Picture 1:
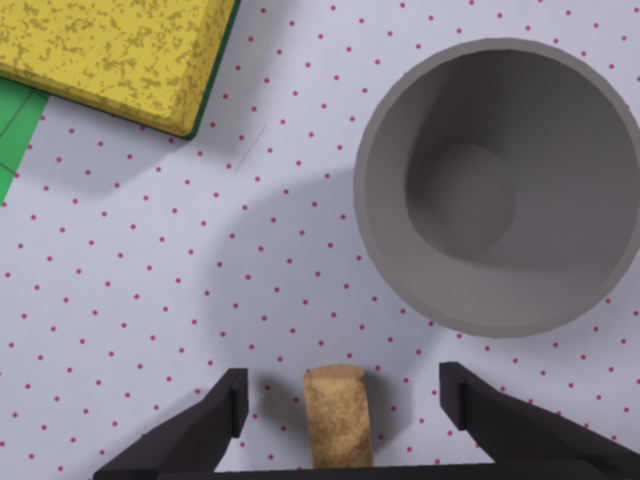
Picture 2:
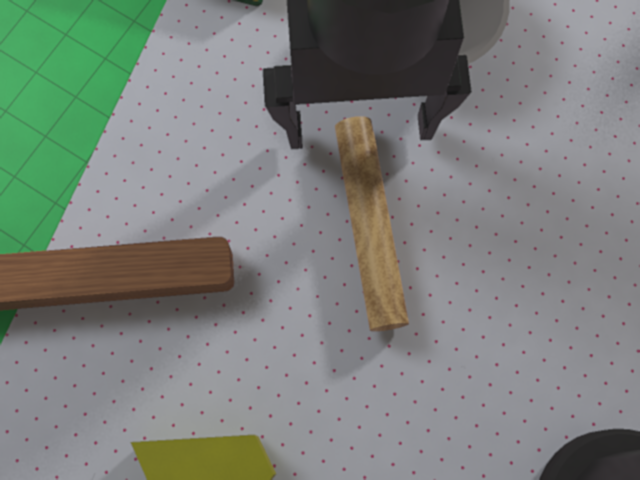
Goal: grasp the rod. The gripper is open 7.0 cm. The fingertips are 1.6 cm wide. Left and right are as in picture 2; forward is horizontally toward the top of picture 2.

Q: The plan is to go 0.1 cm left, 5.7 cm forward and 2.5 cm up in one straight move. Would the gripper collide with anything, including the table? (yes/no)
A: yes
